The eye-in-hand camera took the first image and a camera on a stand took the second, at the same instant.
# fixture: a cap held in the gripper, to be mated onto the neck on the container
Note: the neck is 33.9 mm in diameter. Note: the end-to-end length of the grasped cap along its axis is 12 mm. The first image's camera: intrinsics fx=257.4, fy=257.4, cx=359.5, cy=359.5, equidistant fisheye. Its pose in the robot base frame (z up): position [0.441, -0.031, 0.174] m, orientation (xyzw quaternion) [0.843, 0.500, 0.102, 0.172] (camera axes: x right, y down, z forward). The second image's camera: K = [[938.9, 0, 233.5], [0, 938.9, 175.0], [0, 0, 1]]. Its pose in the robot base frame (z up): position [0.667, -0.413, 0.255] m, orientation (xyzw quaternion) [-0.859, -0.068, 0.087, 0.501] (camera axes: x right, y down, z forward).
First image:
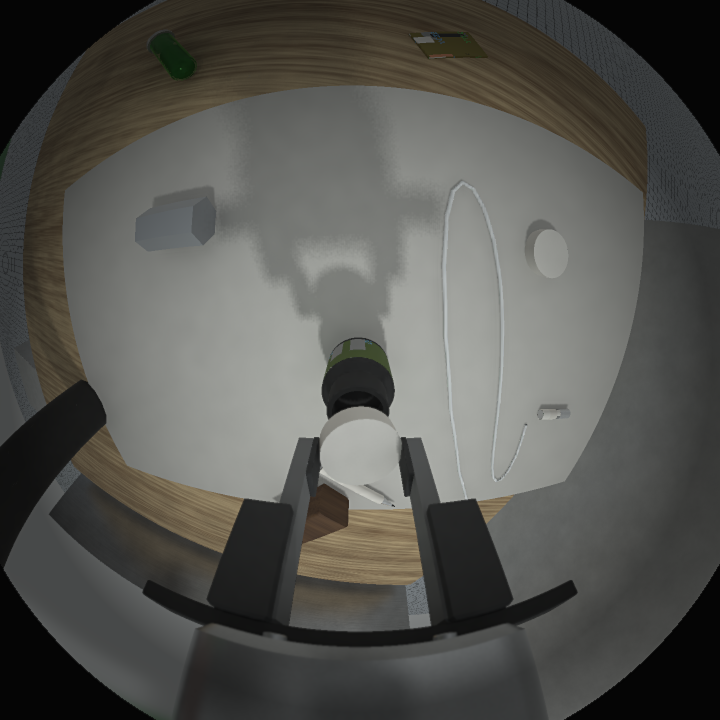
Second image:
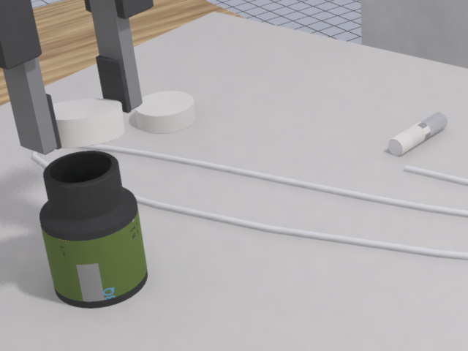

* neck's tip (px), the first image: (357, 413)
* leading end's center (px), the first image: (358, 440)
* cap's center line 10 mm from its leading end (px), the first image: (361, 452)
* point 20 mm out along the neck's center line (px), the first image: (357, 437)
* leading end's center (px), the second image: (81, 136)
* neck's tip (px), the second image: (80, 167)
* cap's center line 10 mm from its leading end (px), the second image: (78, 113)
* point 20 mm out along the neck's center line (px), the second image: (73, 127)
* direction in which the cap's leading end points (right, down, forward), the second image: [0.08, 0.95, 0.30]
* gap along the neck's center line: 16.9 mm
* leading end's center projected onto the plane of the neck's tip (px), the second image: (87, 170)
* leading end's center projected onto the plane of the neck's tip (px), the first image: (358, 420)
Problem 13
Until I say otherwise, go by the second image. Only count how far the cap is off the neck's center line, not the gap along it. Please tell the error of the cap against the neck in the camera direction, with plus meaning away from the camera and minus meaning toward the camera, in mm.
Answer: -3.5 mm
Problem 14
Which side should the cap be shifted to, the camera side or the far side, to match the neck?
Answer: The far side, 3.5 mm.
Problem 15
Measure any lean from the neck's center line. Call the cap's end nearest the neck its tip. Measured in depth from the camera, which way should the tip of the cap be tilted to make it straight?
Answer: Away from the camera
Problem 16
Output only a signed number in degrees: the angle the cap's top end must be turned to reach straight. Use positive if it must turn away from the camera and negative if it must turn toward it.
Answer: -11
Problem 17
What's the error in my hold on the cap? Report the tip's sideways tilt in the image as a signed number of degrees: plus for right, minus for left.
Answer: -3°
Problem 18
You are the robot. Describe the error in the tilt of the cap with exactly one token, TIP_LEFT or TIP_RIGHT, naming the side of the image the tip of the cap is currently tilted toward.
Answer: TIP_LEFT
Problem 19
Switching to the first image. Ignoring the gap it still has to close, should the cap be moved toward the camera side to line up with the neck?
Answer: Yes
